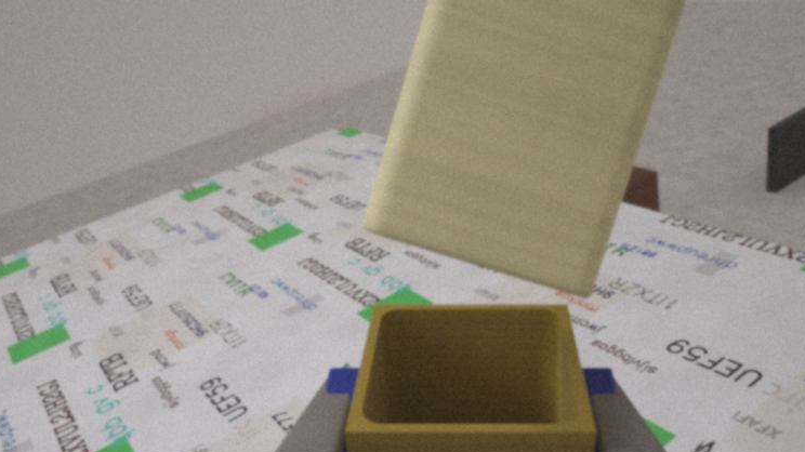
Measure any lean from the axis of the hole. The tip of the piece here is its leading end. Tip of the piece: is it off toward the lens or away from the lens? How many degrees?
Toward the lens, 27°
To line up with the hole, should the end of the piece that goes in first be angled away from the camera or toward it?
away
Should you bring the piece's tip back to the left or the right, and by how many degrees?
The right, 17°
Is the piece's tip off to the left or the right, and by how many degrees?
The left, 17°
